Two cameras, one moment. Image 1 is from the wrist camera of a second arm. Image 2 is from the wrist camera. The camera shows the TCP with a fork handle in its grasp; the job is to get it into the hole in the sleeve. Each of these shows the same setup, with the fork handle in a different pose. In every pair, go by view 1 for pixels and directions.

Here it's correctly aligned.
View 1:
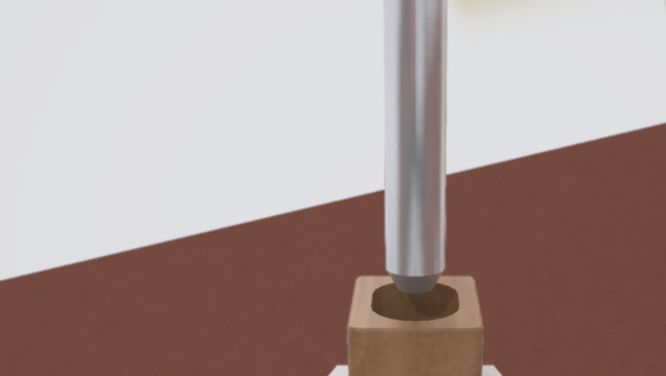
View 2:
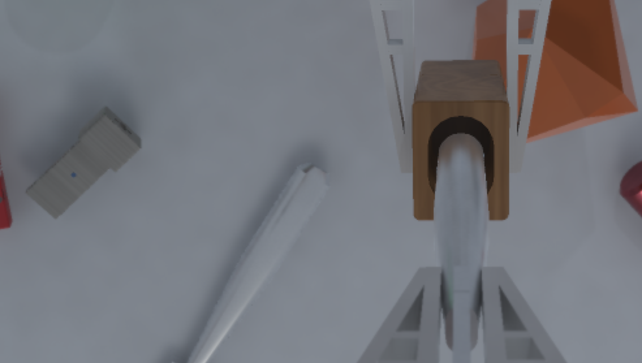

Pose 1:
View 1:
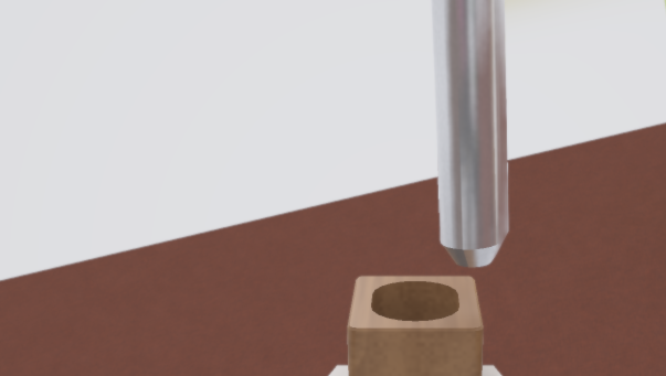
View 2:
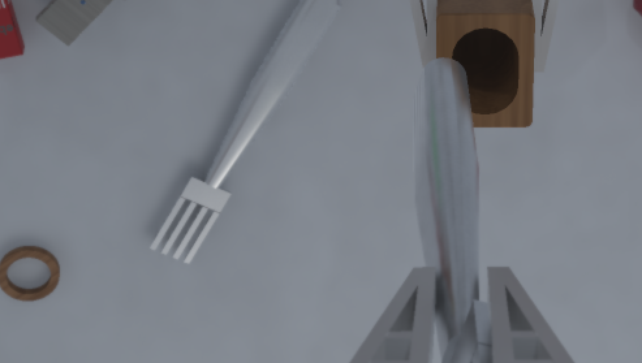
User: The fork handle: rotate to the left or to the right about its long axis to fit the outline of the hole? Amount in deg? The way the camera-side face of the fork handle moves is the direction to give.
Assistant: 18° right
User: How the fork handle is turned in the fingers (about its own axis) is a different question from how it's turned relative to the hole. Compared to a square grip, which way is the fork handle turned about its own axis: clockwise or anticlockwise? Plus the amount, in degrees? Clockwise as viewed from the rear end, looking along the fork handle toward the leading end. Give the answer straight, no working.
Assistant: 18° clockwise
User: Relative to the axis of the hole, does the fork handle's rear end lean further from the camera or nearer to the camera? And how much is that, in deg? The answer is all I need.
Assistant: 1° nearer
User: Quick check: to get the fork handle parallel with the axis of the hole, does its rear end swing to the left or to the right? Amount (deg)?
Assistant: 3° right
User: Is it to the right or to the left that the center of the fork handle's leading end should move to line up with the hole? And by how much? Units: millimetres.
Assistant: 10.1 mm left
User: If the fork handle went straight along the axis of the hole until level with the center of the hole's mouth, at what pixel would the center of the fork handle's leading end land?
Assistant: (475, 300)
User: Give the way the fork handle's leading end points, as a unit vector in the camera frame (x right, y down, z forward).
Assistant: [0.05, 0.95, 0.31]
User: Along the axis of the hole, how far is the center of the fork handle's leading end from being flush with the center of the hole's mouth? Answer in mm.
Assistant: 7.5 mm

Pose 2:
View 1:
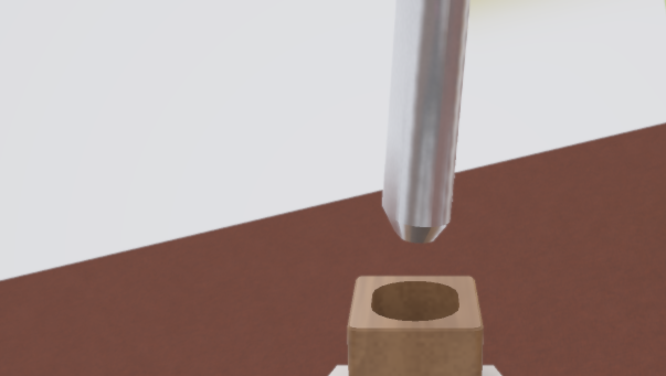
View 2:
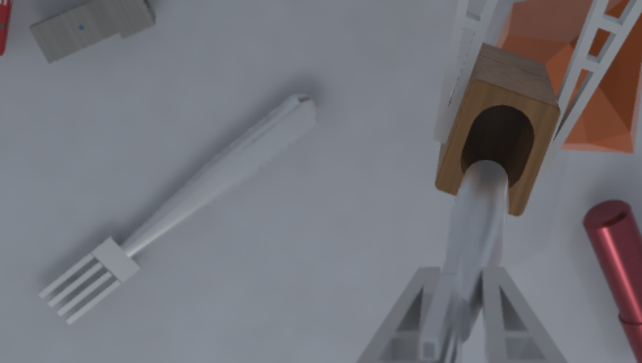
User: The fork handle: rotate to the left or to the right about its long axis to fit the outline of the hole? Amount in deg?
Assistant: 20° left
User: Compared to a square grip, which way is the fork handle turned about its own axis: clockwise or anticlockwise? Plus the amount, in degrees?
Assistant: 0°
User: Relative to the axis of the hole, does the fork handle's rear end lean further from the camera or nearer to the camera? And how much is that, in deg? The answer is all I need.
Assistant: 4° nearer
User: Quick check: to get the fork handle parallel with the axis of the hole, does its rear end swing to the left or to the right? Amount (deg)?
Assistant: 4° left
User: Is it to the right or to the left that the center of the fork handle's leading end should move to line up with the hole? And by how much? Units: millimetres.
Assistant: 0.2 mm right
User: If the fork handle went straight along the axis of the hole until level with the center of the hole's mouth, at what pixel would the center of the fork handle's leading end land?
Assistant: (413, 285)
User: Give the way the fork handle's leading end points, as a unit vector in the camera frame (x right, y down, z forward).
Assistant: [-0.08, 0.93, 0.36]
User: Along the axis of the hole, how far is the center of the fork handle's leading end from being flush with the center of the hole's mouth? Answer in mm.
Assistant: 9.4 mm

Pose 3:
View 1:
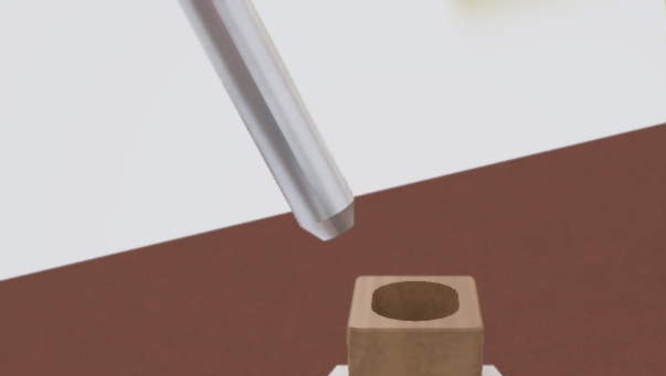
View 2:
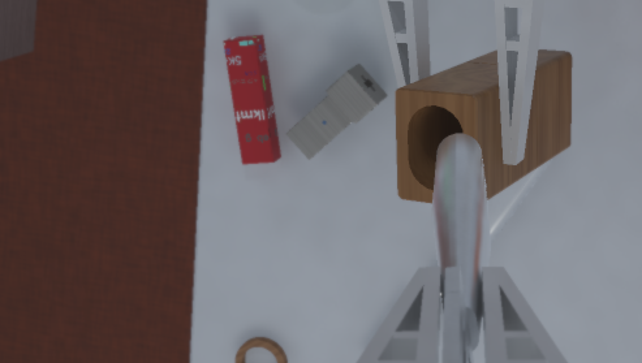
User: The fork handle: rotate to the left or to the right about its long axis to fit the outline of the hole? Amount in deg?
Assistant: 8° left
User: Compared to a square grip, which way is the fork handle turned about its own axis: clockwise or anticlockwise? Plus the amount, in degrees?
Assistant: 8° anticlockwise
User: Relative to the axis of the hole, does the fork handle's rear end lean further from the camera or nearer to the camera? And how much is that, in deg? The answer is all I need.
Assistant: 1° nearer
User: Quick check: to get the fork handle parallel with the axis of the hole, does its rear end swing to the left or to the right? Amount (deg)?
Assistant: 26° right
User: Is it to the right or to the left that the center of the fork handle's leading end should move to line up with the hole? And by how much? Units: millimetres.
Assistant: 12.9 mm right
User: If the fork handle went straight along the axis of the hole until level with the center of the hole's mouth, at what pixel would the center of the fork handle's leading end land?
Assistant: (339, 301)
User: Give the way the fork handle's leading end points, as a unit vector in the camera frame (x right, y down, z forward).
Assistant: [0.44, 0.85, 0.30]
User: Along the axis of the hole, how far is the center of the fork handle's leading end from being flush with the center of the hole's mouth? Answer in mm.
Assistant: 12.8 mm

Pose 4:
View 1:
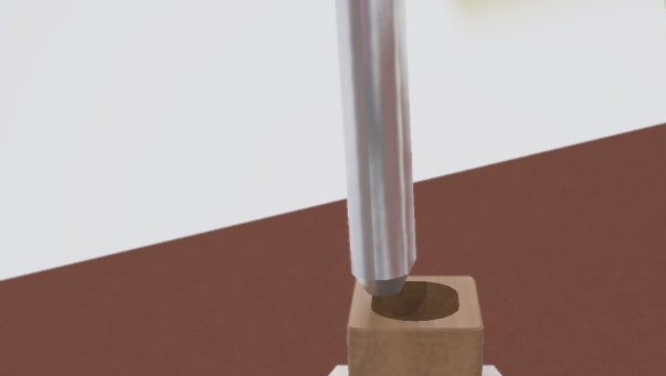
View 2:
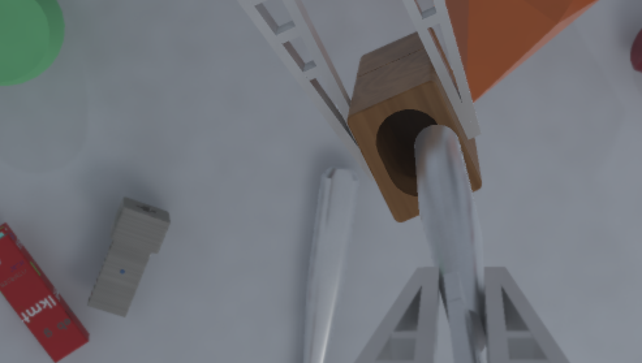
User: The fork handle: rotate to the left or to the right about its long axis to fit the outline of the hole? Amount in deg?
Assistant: 9° right
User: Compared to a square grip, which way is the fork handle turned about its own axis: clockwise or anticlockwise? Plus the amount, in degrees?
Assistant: 15° anticlockwise
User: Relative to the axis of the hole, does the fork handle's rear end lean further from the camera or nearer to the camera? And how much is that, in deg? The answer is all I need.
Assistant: 2° nearer
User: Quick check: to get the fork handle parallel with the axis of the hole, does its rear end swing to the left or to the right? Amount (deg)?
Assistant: 2° right
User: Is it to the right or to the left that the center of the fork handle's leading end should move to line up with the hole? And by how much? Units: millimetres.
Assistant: 5.0 mm right
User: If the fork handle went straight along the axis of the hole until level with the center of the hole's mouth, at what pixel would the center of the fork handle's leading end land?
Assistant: (385, 295)
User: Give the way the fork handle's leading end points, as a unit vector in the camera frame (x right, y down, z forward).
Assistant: [0.04, 0.94, 0.33]
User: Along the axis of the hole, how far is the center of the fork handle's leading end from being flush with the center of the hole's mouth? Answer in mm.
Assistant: 1.7 mm
